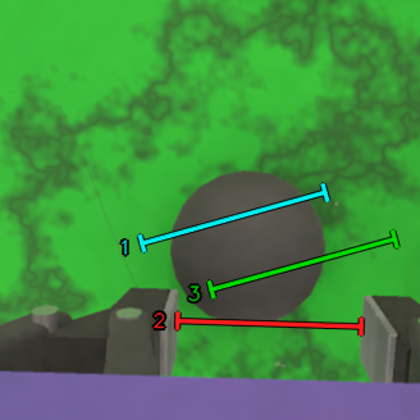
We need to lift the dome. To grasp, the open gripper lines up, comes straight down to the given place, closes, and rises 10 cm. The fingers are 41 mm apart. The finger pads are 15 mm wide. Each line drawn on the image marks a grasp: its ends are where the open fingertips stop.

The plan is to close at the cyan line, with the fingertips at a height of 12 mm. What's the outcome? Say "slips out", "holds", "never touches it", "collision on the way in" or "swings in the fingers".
slips out
